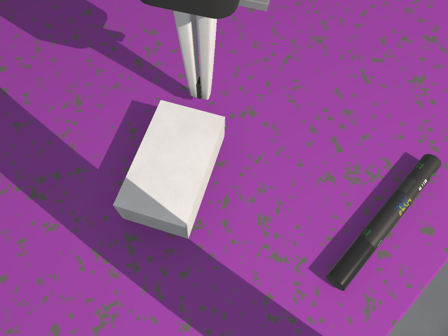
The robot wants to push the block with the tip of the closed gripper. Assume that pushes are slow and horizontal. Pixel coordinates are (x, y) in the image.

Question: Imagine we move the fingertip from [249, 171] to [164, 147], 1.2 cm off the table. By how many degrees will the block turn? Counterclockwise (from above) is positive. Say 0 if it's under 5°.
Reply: 42
